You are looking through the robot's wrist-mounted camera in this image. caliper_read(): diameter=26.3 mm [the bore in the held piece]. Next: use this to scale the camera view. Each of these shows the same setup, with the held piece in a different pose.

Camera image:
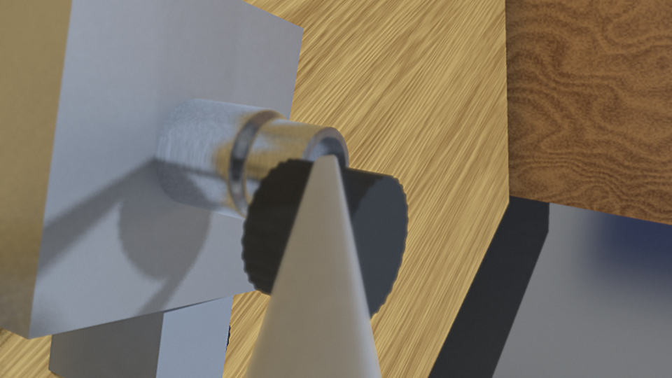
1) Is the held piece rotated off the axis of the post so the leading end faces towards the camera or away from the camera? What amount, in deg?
0.0 deg

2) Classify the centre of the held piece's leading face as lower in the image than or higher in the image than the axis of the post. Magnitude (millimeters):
Lower, 13.5 mm
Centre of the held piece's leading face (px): (284, 226)
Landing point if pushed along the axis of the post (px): (283, 226)
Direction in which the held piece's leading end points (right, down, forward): [-0.86, -0.18, 0.47]

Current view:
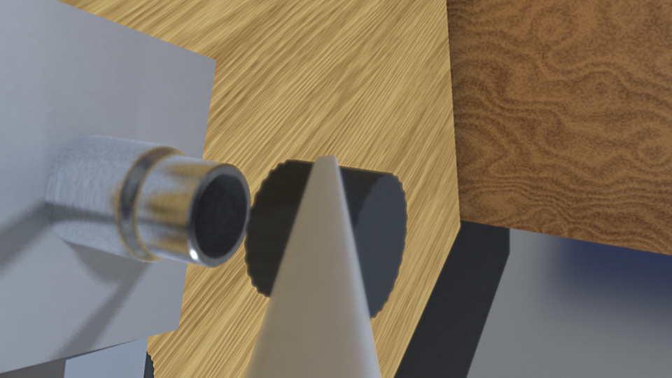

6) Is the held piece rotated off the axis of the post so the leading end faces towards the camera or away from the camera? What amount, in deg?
0.0 deg

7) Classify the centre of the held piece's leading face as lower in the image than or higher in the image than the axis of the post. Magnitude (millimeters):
0.0 mm
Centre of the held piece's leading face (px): (284, 228)
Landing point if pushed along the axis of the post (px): (222, 216)
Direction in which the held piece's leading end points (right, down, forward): [-0.89, -0.14, 0.43]

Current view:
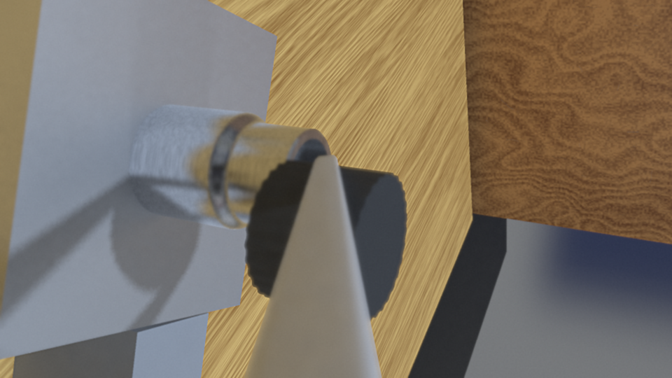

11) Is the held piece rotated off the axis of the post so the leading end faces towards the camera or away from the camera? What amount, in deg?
0.0 deg

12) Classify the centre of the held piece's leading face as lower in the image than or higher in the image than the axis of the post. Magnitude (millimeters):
Lower, 12.0 mm
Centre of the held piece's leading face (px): (284, 228)
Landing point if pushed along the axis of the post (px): (283, 228)
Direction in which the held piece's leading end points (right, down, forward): [-0.90, -0.14, 0.42]

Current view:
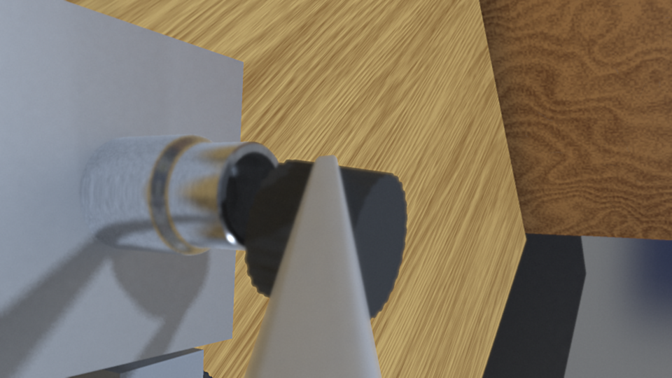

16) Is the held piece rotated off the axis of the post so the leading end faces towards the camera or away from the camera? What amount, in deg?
Towards, 5.9 deg

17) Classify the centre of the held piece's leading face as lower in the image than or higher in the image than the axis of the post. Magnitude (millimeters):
Lower, 7.1 mm
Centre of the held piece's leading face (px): (284, 228)
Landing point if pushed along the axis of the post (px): (258, 226)
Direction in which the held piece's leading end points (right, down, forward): [-0.89, -0.14, 0.43]

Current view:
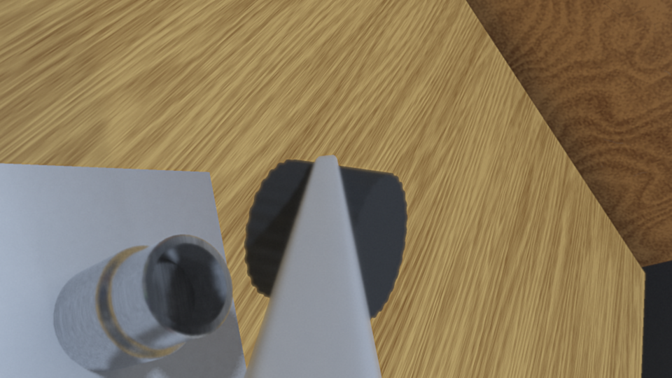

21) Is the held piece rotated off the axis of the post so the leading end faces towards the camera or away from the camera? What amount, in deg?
Towards, 11.8 deg

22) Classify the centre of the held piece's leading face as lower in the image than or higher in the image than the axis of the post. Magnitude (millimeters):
Higher, 4.2 mm
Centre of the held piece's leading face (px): (284, 228)
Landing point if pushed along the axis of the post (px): (217, 256)
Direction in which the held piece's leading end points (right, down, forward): [-0.89, -0.14, 0.43]
